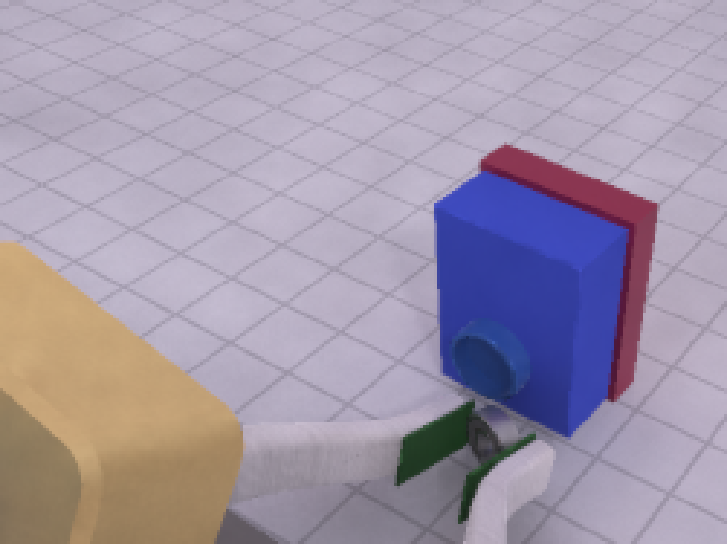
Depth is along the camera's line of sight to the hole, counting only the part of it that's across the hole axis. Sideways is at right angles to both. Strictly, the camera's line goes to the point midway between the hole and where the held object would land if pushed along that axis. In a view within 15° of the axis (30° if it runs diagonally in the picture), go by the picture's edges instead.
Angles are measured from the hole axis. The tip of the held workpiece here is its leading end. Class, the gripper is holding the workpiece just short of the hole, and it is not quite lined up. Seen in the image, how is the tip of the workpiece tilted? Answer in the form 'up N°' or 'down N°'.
down 16°

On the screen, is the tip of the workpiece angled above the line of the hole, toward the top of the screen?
No

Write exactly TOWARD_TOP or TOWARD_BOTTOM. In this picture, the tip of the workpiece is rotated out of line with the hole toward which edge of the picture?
TOWARD_BOTTOM

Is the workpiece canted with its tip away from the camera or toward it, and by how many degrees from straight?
Tip toward the camera, 9°

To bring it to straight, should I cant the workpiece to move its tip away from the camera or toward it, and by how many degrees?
Tip away from the camera, 9°

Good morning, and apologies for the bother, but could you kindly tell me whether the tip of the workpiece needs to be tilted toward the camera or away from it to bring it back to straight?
Away

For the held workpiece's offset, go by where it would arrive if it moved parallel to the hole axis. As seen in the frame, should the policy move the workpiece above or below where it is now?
Above

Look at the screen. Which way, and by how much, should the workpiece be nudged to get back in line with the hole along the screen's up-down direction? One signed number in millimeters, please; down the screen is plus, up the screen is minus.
-17.5 mm

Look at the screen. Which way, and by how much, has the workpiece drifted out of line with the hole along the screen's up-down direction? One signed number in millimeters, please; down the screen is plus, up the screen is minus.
+17.5 mm
